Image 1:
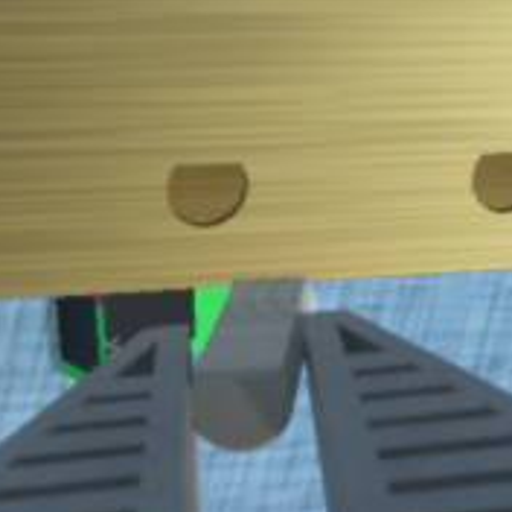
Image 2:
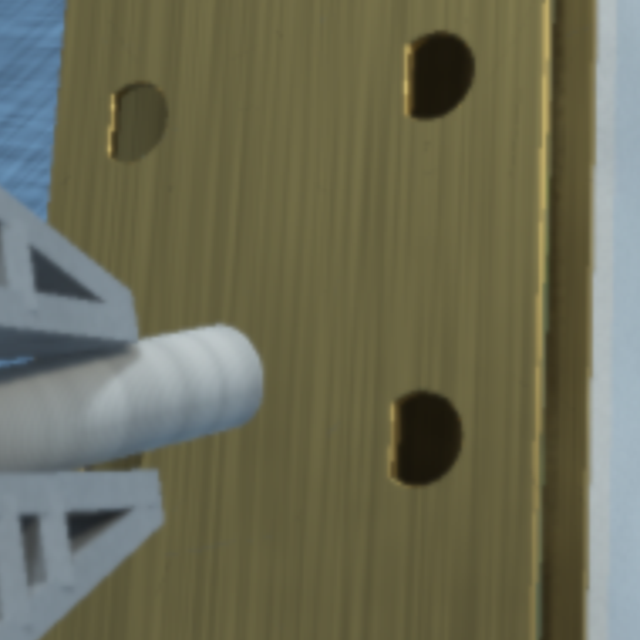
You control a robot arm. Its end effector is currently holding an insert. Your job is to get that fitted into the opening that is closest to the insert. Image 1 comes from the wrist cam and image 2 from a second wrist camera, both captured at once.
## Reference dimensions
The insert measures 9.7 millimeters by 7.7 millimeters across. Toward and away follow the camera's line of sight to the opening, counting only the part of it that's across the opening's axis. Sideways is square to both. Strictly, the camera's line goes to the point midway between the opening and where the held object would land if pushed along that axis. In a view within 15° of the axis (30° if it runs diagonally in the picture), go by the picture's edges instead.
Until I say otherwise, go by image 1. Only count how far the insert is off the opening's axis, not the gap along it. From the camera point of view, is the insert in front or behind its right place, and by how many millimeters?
In front, 1.1 mm

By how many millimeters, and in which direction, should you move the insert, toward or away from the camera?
1.1 mm away from the camera

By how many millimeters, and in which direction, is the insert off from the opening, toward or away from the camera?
1.1 mm toward the camera

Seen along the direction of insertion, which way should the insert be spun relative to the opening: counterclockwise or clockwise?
It should be spun clockwise.

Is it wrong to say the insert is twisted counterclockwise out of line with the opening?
No

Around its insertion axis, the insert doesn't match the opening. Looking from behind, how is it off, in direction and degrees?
Counter-clockwise by 6.7°

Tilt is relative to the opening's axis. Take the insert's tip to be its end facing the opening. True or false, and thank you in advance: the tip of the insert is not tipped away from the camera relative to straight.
False

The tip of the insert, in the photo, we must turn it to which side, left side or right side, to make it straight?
left
